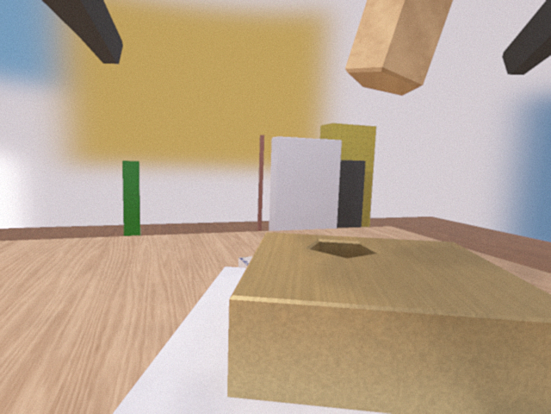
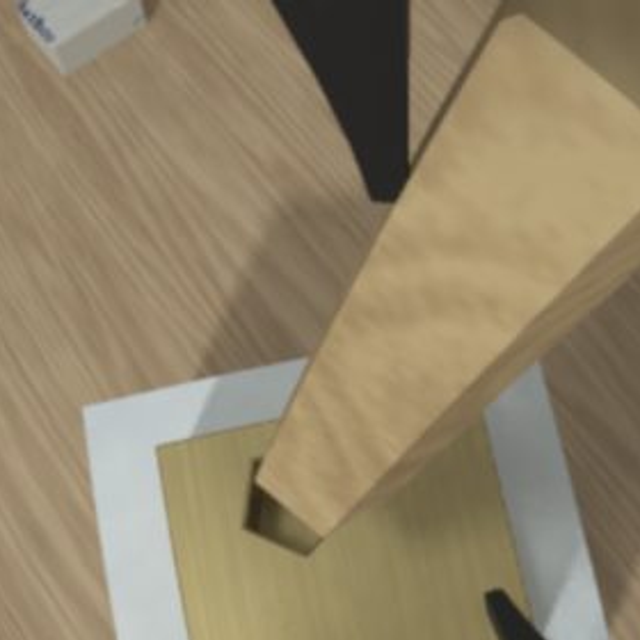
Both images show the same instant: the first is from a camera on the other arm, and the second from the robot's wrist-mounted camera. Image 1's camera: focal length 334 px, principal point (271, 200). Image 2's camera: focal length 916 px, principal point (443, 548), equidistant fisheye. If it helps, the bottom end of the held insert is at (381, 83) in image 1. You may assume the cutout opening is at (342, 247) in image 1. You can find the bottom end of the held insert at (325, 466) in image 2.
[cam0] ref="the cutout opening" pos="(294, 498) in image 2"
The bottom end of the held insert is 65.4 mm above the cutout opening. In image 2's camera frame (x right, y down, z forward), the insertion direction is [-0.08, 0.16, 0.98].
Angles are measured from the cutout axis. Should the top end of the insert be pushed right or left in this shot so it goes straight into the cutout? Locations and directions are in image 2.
Left.

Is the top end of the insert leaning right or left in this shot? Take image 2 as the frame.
Right.

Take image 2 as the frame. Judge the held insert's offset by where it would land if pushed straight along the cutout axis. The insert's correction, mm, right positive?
-12 mm

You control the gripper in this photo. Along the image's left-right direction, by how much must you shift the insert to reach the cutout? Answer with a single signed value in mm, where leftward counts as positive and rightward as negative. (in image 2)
+12 mm

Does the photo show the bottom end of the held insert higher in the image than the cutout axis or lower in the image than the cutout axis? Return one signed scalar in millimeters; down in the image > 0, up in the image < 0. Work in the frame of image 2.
8

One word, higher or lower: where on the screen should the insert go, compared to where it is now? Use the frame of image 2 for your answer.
higher

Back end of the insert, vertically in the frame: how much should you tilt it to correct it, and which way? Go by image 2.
4°, down

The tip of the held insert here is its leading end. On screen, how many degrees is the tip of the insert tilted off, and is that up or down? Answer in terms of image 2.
4°, down

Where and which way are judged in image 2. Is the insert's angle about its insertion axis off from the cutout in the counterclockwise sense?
No.
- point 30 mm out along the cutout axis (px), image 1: (346, 176)
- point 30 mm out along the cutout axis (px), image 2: (284, 471)
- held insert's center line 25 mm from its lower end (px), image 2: (355, 424)
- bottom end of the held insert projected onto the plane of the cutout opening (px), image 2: (337, 526)
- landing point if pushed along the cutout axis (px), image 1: (369, 255)

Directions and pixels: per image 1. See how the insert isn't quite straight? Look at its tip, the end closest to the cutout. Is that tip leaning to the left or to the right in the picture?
Left

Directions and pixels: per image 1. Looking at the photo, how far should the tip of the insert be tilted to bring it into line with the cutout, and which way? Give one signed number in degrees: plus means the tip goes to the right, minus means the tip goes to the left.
15°
